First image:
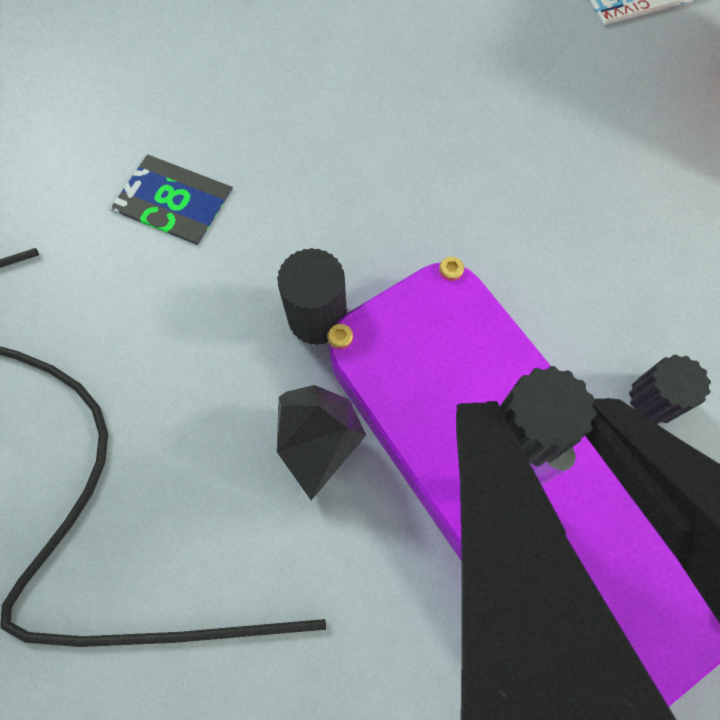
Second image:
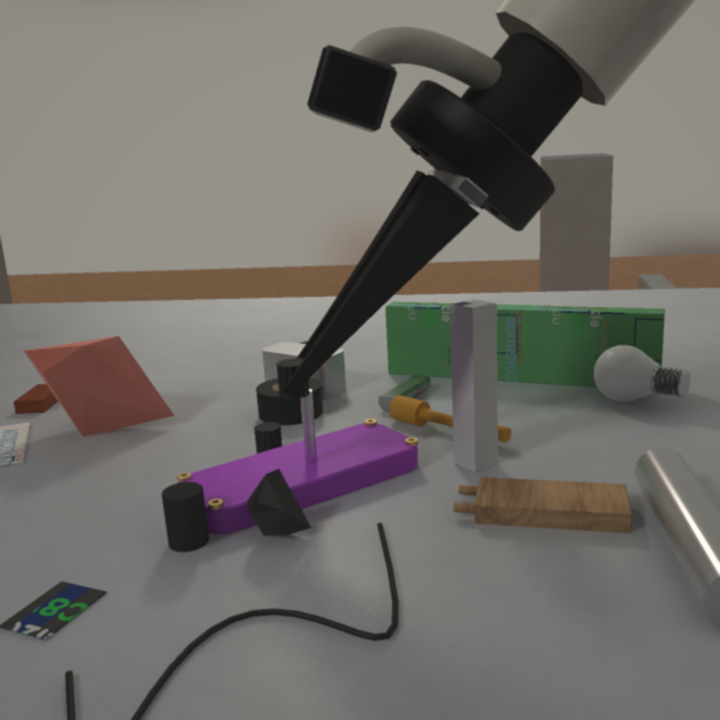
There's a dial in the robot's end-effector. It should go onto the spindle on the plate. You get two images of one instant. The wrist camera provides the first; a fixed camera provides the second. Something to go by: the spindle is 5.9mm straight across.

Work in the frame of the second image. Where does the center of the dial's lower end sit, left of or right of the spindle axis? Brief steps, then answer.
Leading end at [294, 394], spindle at [305, 390]
Gap along the axis ≈ 0.2 mm
Pushed straight on, it lands at [294, 394]
Its miss has a component of 11.7 px left
Scale that way ≈ 2.08 px/mm
Offset = 11.7 / 2.08 = 5.6 mm
So: Left

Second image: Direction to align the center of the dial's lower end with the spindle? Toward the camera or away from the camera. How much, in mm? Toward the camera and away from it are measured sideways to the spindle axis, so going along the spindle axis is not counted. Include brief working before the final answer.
The second image: leading end at [294, 394], spindle at [305, 390]
The first image: leading end at [529, 429], spindle at [560, 455]
Let g be the gap along the axis, d the offset away from the second image's camera, and s the offset to the right in the second image
s ≈ -5.6 mm
In the second image it looks -1.4 mm out along the axis: 0.95 g + 0.31 d = -1.4
In the first image it looks -1.5 mm out along the axis: 0.36 g + 0.82 d - 0.44 s = -1.5
Solving: g = 0.1 mm, d = -4.9 mm
So: Away, 4.9 mm

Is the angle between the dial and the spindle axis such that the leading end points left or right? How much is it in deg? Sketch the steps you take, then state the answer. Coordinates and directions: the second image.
Leading end at [294, 394]
10 mm back along its center line: [292, 374]
If it were straight, that would be at [292, 374]
The difference has a component of 0.0 px right
At about 2.11 px/mm, that's 0.0 / 2.11 = 0.0 mm
Its rear end leans asin(0.0 / 10) = 0° that way
So: 0 degrees

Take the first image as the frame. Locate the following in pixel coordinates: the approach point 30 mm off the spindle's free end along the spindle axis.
[619, 413]

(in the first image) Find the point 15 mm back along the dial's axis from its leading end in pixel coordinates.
[551, 407]

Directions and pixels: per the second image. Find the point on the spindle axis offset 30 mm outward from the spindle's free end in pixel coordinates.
[301, 331]

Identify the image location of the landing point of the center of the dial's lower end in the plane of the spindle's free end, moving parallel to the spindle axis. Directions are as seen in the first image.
[529, 429]
